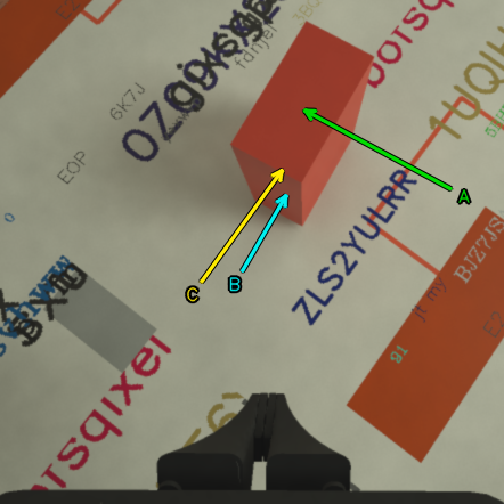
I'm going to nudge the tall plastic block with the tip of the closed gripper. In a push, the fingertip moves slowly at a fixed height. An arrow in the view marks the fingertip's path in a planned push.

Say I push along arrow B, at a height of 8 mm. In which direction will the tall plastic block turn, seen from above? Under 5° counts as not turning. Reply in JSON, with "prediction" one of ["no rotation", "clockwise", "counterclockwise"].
{"prediction": "no rotation"}
